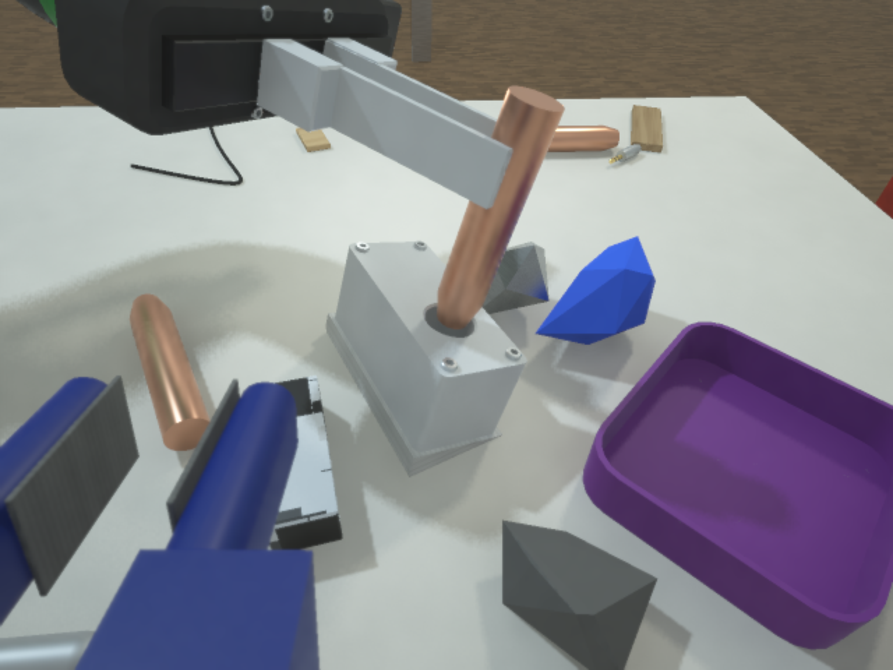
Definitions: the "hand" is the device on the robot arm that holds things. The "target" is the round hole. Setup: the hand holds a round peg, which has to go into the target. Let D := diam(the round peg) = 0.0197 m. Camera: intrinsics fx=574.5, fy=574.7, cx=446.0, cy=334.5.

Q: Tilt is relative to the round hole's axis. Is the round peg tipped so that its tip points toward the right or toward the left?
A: Its tip points toward the left.
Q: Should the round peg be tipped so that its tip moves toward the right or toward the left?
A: Its tip should move toward the right.
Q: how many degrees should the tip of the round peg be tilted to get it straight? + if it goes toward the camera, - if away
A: +2°
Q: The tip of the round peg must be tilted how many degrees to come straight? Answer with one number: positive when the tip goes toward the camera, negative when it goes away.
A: +2°
